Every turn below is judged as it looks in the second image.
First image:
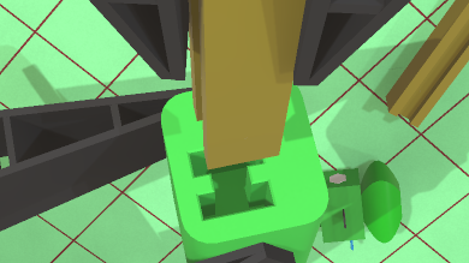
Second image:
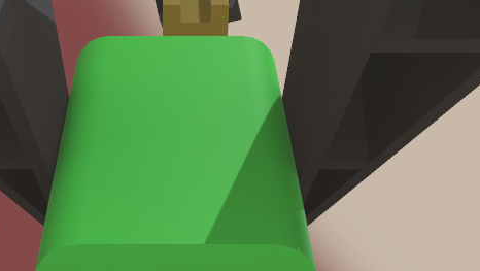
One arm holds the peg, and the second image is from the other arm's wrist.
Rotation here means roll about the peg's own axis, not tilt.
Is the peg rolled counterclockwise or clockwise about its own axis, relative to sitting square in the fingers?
clockwise
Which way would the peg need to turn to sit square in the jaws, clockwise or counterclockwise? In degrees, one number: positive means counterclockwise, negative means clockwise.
+15
